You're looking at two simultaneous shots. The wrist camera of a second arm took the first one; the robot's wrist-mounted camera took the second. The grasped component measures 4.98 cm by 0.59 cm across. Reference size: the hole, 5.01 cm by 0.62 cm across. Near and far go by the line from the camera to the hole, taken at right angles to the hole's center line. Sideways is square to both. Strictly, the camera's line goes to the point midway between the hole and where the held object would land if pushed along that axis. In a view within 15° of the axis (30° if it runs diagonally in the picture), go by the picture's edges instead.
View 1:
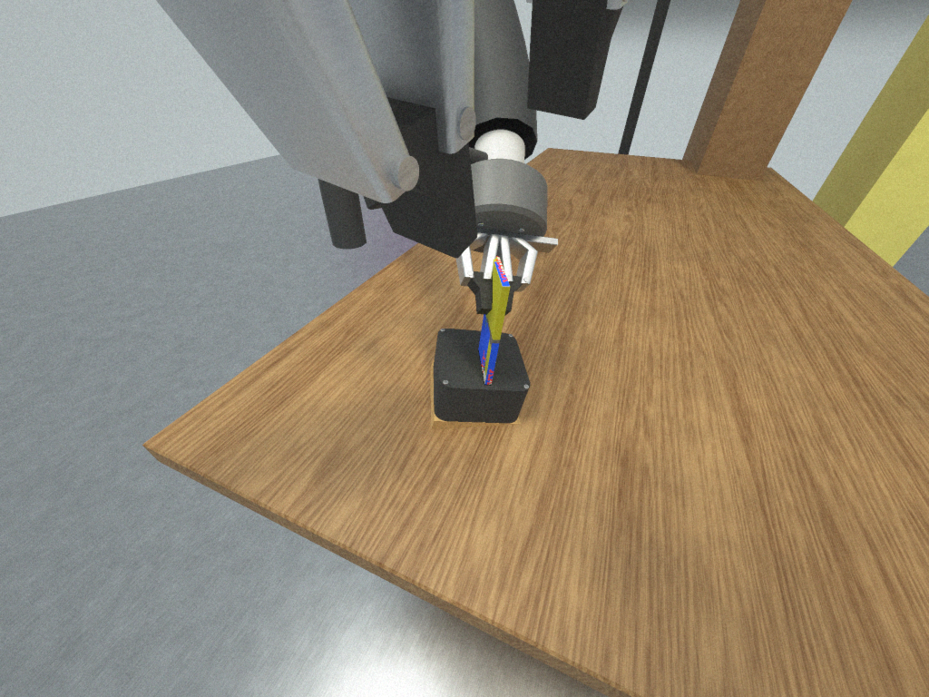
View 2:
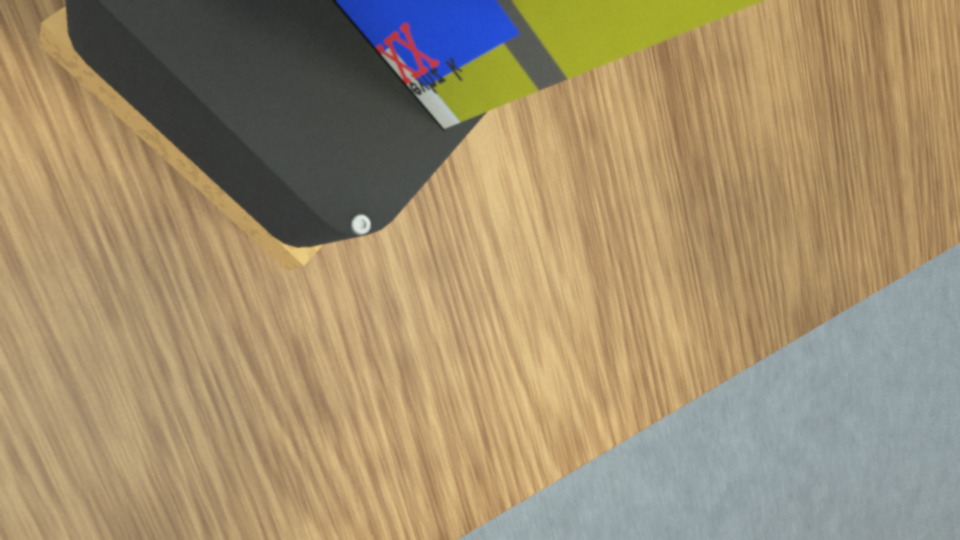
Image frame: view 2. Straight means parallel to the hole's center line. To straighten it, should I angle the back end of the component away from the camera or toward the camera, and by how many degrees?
Away from the camera, 4 degrees
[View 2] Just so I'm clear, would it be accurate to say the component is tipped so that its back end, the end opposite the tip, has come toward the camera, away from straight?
Yes
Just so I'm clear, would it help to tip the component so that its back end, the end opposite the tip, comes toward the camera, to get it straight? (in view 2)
No
